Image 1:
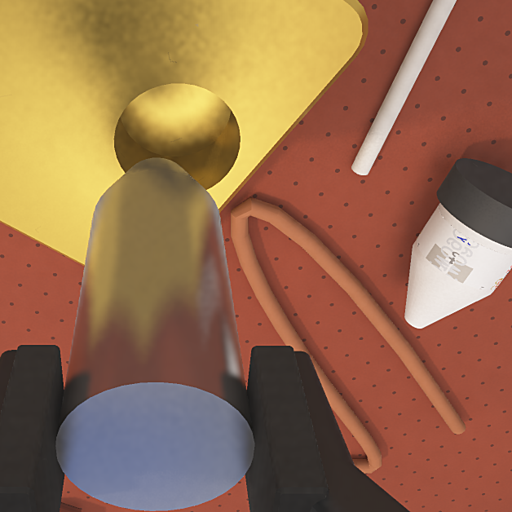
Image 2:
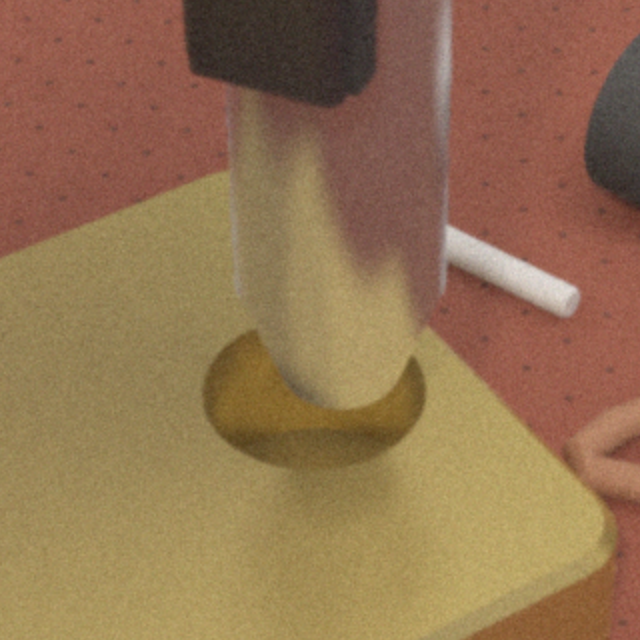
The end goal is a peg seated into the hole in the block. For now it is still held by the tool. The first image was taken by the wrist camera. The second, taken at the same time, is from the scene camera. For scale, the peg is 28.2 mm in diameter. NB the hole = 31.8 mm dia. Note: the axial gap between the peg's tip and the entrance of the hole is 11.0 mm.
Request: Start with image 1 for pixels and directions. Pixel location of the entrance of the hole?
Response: [177, 143]
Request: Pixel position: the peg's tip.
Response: [156, 187]
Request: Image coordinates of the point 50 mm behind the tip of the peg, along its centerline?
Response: [155, 334]
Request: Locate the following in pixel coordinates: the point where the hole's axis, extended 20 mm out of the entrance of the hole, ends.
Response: [179, 183]
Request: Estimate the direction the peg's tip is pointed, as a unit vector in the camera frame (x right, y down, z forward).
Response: [-0.01, -0.52, 0.86]
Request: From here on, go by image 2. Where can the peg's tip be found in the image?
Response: [341, 367]
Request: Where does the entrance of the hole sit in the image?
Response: [314, 390]
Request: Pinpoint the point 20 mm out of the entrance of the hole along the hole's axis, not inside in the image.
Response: [312, 283]
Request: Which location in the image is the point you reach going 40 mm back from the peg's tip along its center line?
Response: [338, 137]
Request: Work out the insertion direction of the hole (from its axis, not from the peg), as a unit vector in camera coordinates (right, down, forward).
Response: [0.01, 0.79, 0.62]
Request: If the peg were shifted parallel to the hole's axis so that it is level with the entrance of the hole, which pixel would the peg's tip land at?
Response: [341, 425]
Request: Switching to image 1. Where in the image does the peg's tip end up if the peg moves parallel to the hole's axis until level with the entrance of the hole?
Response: [156, 165]
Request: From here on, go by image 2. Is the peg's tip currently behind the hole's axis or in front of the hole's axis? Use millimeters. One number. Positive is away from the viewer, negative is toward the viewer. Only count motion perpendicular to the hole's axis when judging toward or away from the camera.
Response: -7.3
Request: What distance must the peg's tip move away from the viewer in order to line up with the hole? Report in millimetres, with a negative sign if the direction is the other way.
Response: +7.3
